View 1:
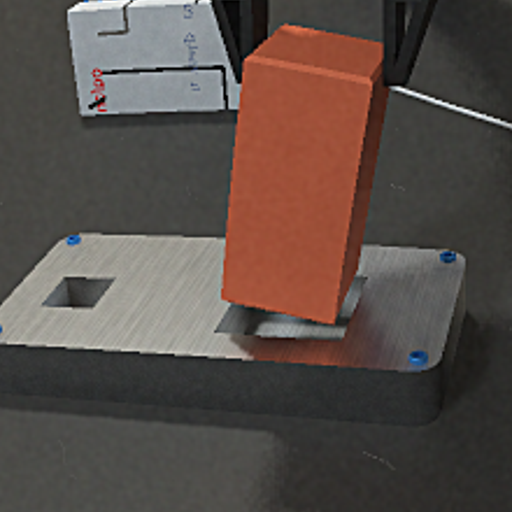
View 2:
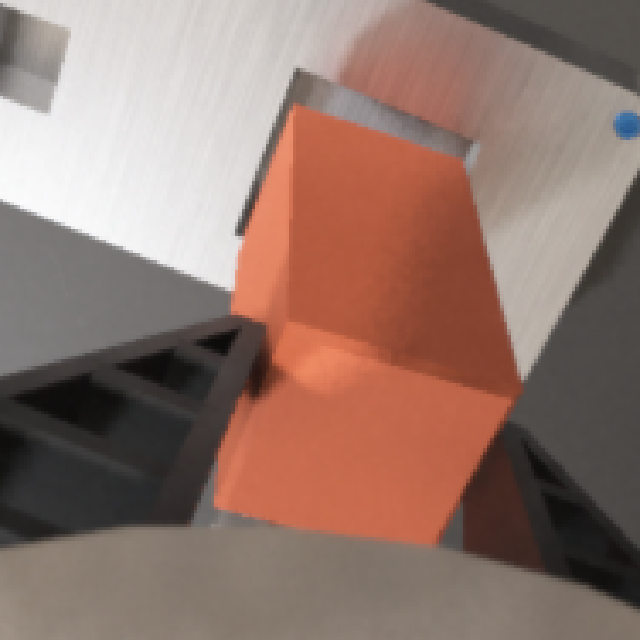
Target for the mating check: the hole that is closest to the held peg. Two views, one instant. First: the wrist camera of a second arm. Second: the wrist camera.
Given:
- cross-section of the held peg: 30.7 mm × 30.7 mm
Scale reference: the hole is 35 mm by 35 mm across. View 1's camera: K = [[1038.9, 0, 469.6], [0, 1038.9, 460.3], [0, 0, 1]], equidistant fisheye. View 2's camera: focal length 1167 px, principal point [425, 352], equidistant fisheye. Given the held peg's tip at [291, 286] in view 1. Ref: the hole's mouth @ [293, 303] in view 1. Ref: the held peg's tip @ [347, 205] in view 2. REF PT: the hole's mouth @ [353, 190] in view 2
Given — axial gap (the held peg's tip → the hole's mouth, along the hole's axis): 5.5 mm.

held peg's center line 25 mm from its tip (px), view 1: [301, 205]
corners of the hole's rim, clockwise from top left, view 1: [251, 270], [368, 276], [341, 341], [213, 332]
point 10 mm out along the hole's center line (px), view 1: [290, 271]
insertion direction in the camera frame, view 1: [-0.02, 0.78, 0.63]
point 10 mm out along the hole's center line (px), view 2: [345, 213]
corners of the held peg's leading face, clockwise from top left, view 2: [298, 109], [453, 160], [393, 293], [245, 248]
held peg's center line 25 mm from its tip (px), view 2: [352, 278]
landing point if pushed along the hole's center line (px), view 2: [352, 192]
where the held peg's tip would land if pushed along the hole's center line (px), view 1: [292, 304]

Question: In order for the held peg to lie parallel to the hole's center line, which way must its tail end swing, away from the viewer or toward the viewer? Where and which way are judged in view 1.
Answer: away

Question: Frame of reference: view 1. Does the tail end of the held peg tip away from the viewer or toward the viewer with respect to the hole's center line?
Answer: toward

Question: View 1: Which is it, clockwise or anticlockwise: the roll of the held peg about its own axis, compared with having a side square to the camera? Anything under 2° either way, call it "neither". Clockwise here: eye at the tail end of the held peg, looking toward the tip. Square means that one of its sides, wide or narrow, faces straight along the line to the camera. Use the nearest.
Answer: clockwise

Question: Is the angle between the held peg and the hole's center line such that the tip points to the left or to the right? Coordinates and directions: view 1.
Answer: left

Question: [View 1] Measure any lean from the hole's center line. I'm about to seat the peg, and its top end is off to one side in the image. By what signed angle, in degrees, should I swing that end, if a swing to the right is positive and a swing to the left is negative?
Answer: -10°

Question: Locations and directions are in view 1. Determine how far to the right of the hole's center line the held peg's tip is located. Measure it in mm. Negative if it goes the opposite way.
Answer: -0.2

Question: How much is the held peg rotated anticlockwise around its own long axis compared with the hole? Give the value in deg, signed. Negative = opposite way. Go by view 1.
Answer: 0

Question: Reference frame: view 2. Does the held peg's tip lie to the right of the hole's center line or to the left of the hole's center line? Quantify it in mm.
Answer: 0.0 mm

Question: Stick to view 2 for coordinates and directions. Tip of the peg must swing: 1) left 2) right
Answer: 2

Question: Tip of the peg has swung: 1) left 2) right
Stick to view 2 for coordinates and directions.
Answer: 1
